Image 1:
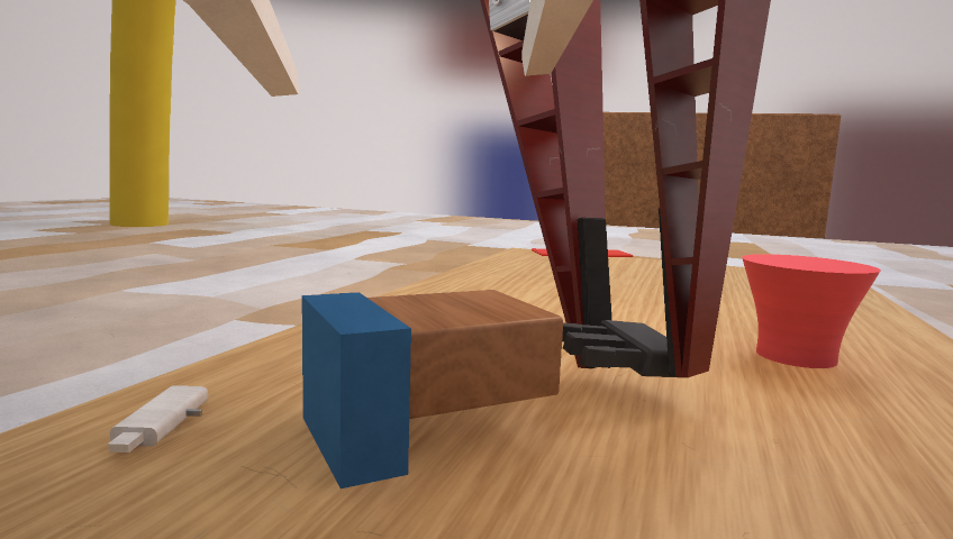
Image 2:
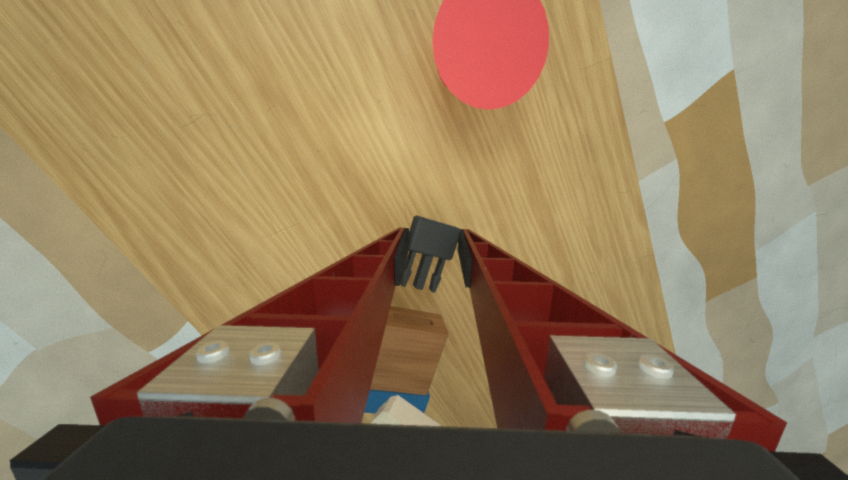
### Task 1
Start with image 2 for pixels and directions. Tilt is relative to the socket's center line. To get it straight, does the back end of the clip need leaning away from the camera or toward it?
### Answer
Toward the camera
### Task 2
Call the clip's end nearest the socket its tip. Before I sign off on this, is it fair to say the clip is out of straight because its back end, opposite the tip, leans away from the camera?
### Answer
Yes
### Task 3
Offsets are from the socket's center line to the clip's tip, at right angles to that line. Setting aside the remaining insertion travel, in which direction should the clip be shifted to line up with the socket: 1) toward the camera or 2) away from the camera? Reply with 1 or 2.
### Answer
1
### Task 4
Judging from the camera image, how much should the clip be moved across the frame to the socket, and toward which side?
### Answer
3 mm toward the right
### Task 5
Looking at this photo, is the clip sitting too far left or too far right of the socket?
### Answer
It's sitting too far left.
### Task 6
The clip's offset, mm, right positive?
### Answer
-3 mm
